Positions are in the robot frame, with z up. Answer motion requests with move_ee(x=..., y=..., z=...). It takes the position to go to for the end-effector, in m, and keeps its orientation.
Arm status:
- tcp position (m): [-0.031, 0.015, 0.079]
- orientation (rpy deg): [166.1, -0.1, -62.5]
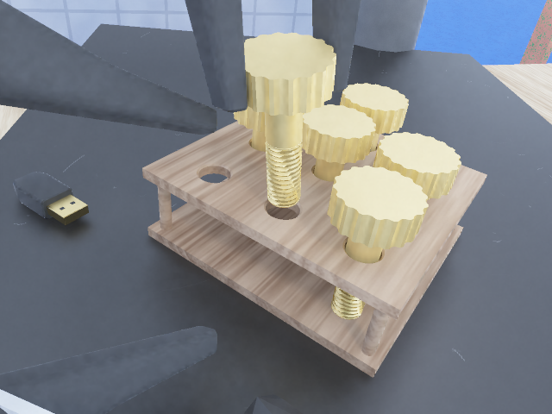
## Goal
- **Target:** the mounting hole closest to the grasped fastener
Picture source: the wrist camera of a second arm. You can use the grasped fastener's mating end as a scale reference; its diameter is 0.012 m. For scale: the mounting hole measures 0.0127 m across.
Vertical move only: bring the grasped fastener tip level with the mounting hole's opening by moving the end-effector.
move_ee(x=-0.031, y=0.015, z=0.074)
